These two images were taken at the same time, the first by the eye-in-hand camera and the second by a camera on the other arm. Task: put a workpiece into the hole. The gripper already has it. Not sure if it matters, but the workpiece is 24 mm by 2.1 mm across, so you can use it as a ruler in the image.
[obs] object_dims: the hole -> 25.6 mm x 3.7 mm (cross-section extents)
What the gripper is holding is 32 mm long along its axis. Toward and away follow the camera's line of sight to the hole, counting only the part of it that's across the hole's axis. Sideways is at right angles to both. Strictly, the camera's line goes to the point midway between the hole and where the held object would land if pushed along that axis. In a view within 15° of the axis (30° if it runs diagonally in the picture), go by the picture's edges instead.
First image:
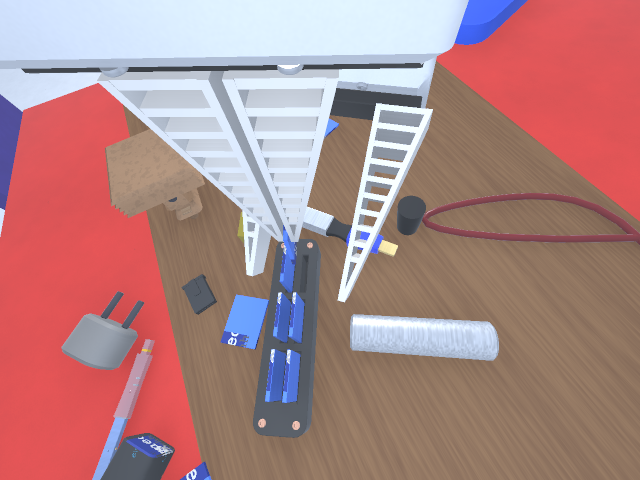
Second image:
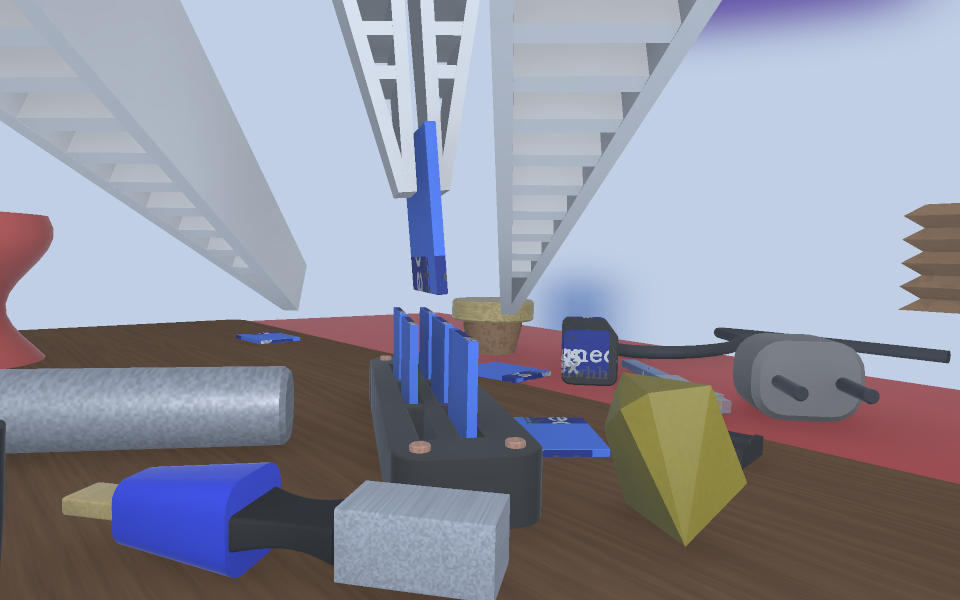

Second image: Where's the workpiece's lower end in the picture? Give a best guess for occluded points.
(429, 292)
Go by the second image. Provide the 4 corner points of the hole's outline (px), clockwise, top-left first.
(408, 408), (423, 407), (439, 438), (420, 439)
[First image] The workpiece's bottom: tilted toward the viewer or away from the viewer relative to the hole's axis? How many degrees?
3 degrees away
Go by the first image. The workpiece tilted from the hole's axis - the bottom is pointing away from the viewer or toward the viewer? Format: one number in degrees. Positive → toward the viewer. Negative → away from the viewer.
-3
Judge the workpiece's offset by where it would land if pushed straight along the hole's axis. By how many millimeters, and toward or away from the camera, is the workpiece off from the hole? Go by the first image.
6 mm away from the camera.
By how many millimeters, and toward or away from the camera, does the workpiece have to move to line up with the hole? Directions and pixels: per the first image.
6 mm toward the camera.
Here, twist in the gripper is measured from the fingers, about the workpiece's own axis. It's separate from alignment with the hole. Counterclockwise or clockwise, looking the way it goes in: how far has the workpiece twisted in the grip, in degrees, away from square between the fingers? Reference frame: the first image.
counterclockwise, 4 degrees
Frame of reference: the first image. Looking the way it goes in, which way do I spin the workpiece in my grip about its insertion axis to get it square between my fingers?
Clockwise
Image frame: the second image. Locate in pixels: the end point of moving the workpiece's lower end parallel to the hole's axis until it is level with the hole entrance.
(427, 430)
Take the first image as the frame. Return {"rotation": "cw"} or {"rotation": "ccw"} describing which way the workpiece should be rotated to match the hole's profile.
{"rotation": "cw"}
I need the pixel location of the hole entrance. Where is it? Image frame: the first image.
(303, 273)
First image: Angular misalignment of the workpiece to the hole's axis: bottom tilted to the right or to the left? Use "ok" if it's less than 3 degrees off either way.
left
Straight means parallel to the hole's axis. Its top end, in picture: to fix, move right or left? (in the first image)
left
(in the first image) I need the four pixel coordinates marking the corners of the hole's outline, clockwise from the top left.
(302, 255), (308, 255), (305, 292), (299, 292)
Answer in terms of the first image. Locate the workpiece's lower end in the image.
(294, 245)
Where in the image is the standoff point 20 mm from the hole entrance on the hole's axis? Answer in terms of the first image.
(297, 261)
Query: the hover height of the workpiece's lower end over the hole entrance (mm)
29
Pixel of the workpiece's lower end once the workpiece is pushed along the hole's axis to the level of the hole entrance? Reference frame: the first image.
(304, 263)
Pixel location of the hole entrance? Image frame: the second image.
(422, 421)
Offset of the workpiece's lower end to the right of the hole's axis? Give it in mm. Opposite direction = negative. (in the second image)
1
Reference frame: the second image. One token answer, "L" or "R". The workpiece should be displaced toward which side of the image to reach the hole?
L
